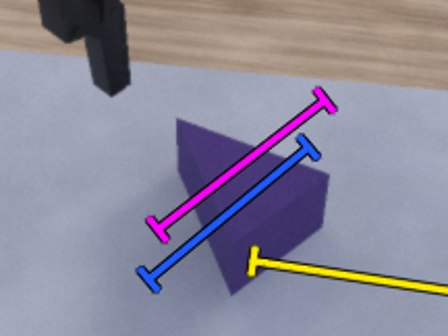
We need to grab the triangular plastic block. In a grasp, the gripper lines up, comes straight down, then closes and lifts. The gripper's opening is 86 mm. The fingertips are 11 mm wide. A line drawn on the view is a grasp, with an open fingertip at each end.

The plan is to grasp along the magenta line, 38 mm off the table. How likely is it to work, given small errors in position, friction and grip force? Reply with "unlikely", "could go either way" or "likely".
unlikely
